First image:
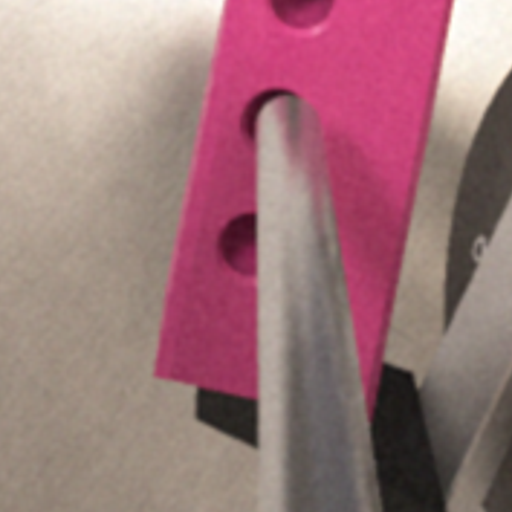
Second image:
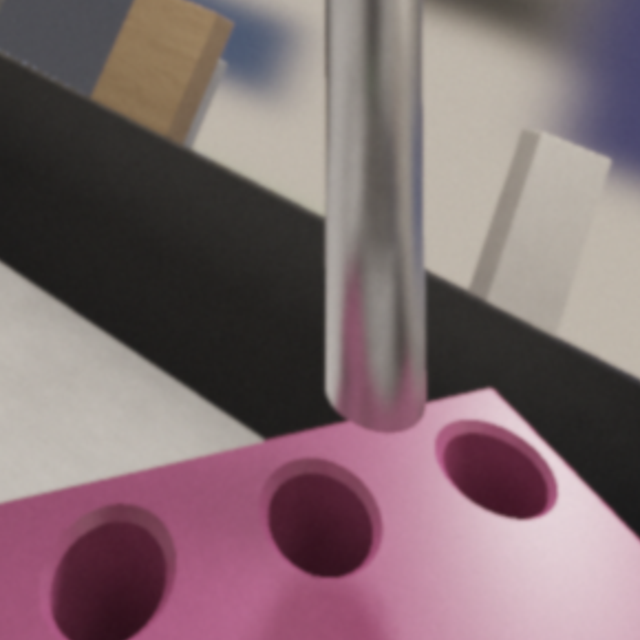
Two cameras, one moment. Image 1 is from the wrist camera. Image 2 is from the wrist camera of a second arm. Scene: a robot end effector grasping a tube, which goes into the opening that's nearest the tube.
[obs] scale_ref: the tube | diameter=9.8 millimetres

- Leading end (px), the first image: (289, 129)
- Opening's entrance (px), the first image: (277, 124)
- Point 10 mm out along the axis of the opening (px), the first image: (279, 166)
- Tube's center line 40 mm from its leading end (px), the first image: (311, 402)
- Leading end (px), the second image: (375, 393)
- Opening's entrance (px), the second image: (319, 512)
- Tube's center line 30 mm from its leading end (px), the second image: (373, 100)
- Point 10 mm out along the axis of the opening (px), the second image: (318, 411)
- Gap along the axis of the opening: 10.7 mm
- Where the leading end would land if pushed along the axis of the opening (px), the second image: (375, 498)
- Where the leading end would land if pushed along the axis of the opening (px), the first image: (285, 87)
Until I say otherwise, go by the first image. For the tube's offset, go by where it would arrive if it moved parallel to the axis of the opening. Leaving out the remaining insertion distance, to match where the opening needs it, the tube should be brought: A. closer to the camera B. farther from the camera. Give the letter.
B
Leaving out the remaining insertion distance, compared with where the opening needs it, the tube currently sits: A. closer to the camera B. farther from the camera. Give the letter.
A
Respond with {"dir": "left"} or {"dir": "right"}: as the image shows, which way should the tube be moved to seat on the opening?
{"dir": "left"}
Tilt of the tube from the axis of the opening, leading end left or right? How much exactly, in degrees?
0°
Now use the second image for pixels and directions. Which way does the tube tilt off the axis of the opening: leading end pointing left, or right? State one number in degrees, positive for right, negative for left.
0
